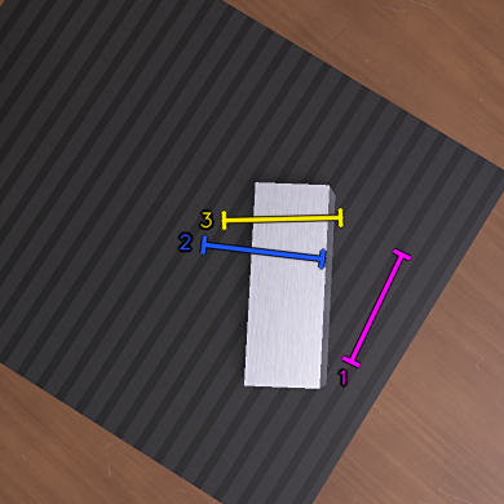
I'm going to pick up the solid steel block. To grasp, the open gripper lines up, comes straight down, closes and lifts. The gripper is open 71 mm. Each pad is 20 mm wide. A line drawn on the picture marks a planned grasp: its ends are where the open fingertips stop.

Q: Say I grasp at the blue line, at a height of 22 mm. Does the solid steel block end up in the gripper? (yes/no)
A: no
